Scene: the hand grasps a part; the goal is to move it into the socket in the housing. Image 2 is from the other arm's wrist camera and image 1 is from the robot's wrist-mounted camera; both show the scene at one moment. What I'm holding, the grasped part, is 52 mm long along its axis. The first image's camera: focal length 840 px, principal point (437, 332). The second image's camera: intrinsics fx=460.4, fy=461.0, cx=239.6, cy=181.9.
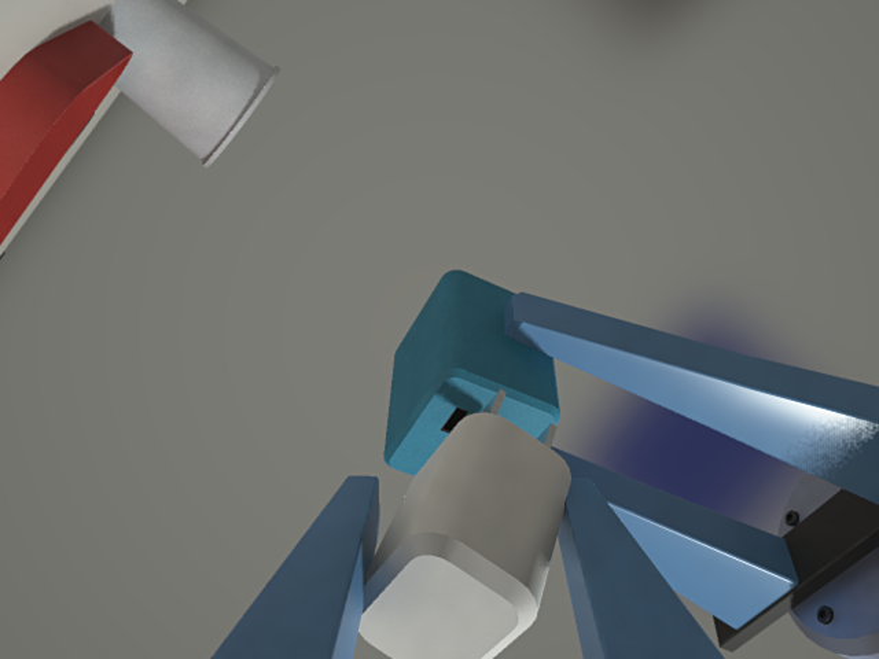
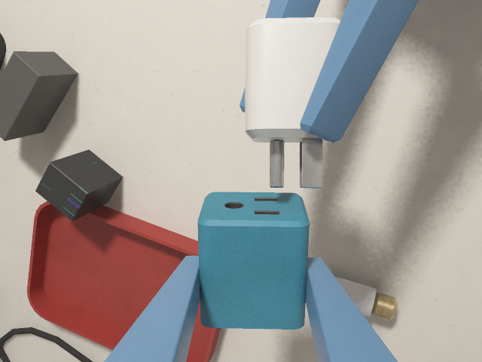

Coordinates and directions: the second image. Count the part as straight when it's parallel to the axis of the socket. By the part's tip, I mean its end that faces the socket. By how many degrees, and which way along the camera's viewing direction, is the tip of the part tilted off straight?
17.2° toward the camera

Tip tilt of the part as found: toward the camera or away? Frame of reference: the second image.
As found, the tip is tilted 17.2° toward the camera.

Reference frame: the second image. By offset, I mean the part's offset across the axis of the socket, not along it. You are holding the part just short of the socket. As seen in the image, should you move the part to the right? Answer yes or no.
No

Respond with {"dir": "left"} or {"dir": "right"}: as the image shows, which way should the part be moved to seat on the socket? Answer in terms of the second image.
{"dir": "left"}

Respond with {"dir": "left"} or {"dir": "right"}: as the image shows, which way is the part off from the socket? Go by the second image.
{"dir": "right"}

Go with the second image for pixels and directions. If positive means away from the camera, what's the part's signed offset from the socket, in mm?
-1 mm
